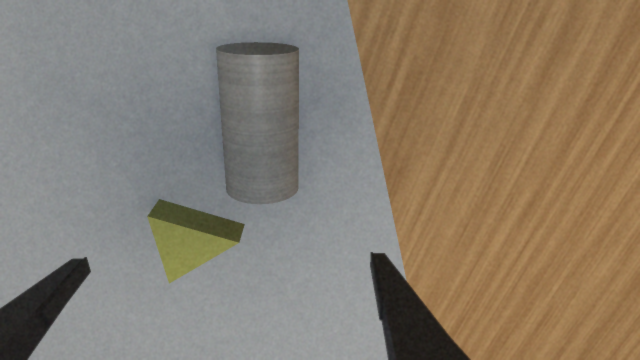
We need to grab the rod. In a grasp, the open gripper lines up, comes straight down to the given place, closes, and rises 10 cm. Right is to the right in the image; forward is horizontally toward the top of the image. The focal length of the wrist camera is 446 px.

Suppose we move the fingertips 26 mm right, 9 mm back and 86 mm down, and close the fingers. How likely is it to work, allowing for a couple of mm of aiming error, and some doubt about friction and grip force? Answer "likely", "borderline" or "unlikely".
borderline

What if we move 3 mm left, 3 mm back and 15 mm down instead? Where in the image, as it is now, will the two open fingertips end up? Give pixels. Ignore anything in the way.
[102, 246] and [358, 241]

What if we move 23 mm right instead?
[159, 264] and [440, 258]

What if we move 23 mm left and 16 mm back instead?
[33, 304] and [301, 299]

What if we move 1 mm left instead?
[85, 264] and [366, 259]
